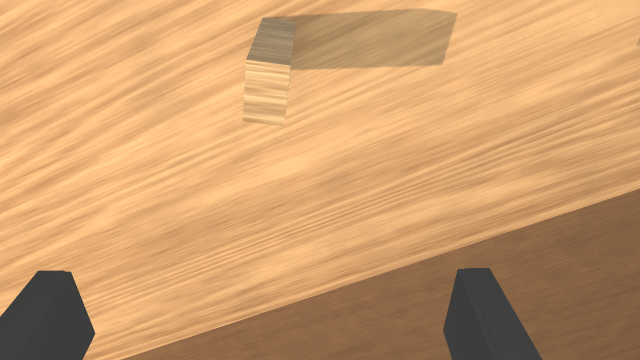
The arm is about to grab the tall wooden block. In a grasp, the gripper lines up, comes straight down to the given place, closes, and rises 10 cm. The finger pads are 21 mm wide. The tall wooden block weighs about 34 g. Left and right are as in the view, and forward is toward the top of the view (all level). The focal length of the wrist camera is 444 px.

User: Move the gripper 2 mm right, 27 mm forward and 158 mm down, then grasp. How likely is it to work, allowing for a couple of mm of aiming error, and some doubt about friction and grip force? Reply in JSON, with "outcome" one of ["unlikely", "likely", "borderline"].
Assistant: {"outcome": "unlikely"}

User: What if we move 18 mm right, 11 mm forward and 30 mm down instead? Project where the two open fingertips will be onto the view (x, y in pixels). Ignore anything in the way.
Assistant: (182, 192) and (490, 191)

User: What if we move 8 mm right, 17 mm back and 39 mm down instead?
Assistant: (173, 248) and (434, 247)

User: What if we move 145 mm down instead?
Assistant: (205, 85) and (375, 85)

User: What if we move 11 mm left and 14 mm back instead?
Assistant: (54, 341) and (396, 338)
